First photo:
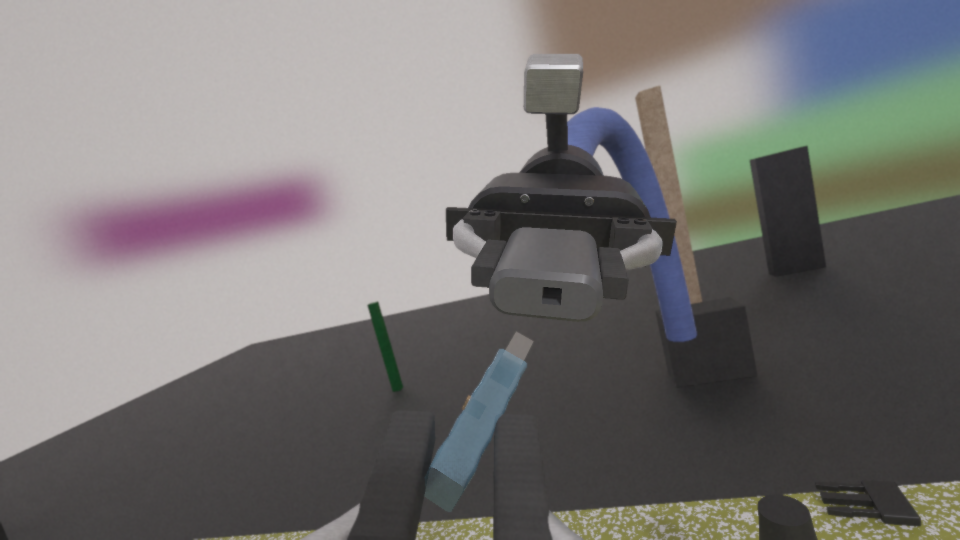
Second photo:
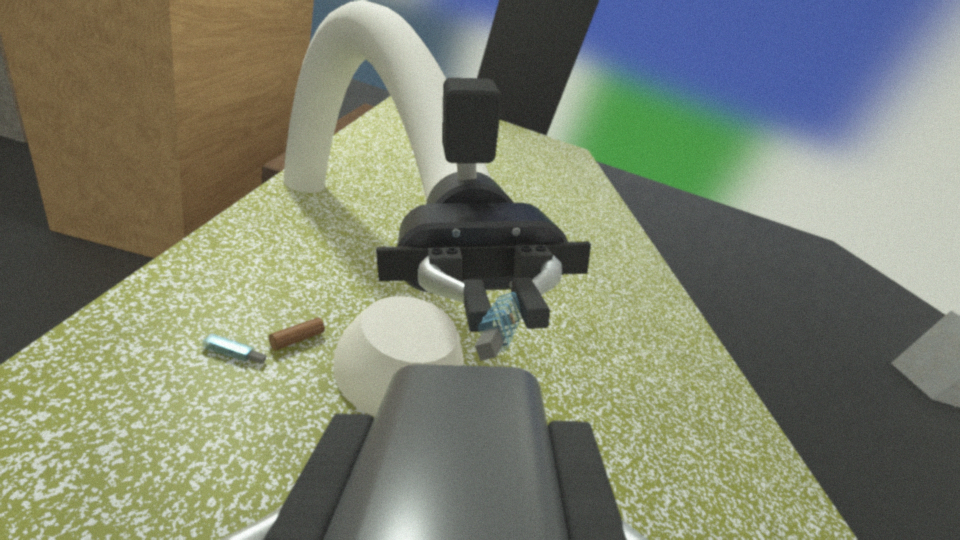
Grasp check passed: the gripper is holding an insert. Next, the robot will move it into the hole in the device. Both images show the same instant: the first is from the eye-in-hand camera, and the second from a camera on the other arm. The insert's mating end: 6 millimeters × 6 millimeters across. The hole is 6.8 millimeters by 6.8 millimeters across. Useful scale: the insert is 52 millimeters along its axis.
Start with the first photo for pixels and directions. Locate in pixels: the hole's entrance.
[551, 296]
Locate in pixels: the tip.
[521, 342]
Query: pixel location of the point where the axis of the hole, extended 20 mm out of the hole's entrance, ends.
[548, 324]
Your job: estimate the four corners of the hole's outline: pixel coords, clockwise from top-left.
[542, 286], [562, 288], [560, 305], [541, 303]
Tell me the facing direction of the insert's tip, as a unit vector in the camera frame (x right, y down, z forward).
[0.40, -0.44, 0.81]
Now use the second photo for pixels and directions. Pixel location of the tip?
[485, 351]
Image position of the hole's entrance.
[455, 387]
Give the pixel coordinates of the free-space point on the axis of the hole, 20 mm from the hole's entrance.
[461, 351]
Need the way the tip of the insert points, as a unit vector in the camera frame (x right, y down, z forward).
[-0.23, 0.22, -0.95]
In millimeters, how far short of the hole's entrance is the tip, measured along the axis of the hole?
26.8 mm
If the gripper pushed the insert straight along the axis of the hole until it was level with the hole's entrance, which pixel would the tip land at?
[483, 399]
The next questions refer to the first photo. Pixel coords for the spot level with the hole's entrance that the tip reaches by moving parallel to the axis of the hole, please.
[529, 303]
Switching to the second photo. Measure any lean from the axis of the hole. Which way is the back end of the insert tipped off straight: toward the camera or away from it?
The back end is tipped away from the camera.
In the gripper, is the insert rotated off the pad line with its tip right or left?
left
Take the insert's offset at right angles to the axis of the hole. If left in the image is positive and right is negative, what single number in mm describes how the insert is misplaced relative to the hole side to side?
-7.9 mm
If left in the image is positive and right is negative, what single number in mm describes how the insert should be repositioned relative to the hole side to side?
+7.9 mm
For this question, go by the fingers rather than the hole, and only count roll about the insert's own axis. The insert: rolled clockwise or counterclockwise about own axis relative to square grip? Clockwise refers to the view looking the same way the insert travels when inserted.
clockwise
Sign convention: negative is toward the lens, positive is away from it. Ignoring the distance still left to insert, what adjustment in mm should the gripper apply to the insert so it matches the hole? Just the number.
-3.0
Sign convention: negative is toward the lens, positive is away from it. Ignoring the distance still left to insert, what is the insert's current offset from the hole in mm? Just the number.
3.0
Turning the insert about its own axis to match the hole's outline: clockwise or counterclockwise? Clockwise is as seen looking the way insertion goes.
counterclockwise
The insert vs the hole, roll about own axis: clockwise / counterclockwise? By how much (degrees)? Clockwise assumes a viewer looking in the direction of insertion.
clockwise, 21.3 degrees
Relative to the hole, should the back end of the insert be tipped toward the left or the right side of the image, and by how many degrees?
Toward the left side, 12.1 degrees
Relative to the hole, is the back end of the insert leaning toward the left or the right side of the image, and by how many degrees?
Toward the right side, 12.1 degrees
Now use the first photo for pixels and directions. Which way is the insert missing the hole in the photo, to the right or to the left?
It's missing it to the left.
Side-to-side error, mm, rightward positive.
-7.3 mm
